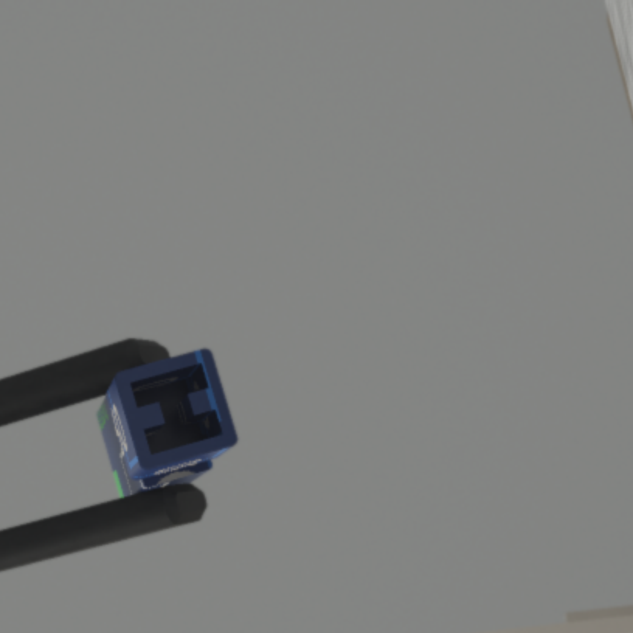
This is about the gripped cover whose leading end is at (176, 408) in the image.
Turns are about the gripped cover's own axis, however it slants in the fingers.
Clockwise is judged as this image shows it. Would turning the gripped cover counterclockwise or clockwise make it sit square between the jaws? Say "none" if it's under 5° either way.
none

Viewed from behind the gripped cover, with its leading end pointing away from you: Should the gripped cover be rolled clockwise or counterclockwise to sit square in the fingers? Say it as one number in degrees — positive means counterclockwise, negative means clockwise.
2

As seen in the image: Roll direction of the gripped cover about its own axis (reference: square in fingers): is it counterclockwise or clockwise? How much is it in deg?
2° counterclockwise
